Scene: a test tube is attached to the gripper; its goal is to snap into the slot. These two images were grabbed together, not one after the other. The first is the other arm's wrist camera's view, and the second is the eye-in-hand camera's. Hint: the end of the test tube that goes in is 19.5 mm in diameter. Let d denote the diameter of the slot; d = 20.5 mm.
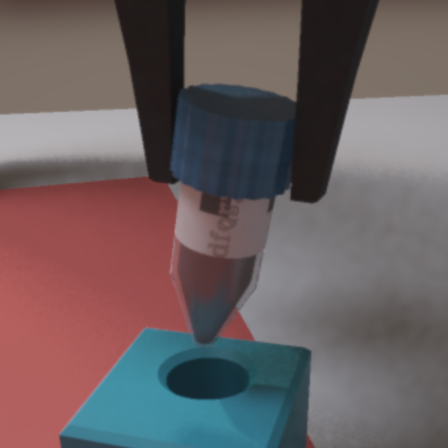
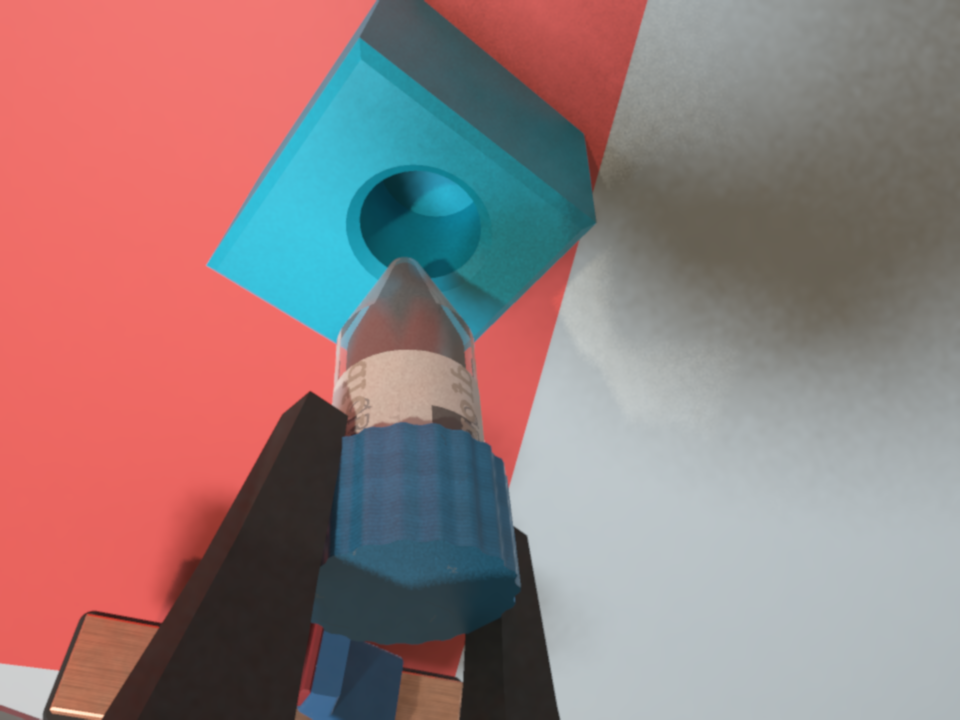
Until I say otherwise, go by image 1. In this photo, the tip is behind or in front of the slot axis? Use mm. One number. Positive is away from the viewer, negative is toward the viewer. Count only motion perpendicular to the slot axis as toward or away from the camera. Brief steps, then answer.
Image 1: tip at (203, 342), slot at (207, 371)
Image 2: tip at (404, 269), slot at (419, 233)
Let g be the gap along the axis, d the offset away from image 1's camera, and s the offset to the right in image 1
s ≈ -0.8 mm
In image 1 it looks 7.0 mm out along the axis: 0.85 g + 0.52 d = 7.0
In image 2 it looks 6.0 mm out along the axis: 0.51 g - 0.85 d + 0.1 s = 6.0
Solving: g = 9.2 mm, d = -1.6 mm
Final answer: -1.6

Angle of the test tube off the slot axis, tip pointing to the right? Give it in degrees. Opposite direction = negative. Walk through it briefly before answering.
Tip at (203, 342)
50 mm back along its center line: (237, 130)
If it were straight, that would be at (196, 123)
The difference has a component of 40.6 px to the right
At about 5.07 px/mm, that's 40.6 / 5.07 = 8.0 mm
Its rear end leans asin(8.0 / 50) = 9° that way, so its tip points to the left
Final answer: -9

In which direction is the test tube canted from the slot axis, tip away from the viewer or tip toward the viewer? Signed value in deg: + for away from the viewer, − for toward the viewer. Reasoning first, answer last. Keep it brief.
If it were straight, the test tube would be seen about 61° from end-on
It's seen about 56° from end-on
Its rear end leans 61 - 56 = 5° toward the viewer, so its tip points away from the viewer
Final answer: 5

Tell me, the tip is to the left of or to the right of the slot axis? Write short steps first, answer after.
Tip at (203, 342), slot at (207, 371)
Gap along the axis ≈ 9.2 mm
Pushed straight in, it lands at (204, 375)
Its miss has a component of 3.3 px to the left
Scale that way ≈ 4.13 px/mm
Offset = 3.3 / 4.13 = 0.8 mm
Final answer: Left
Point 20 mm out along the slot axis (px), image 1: (205, 297)
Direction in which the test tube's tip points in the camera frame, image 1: [-0.12, 0.82, 0.55]
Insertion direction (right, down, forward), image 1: [0.04, 0.87, 0.49]
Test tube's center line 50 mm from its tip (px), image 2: (409, 551)
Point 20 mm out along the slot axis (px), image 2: (404, 301)
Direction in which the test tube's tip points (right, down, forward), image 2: [-0.08, -0.72, 0.68]
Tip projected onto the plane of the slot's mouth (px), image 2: (411, 239)
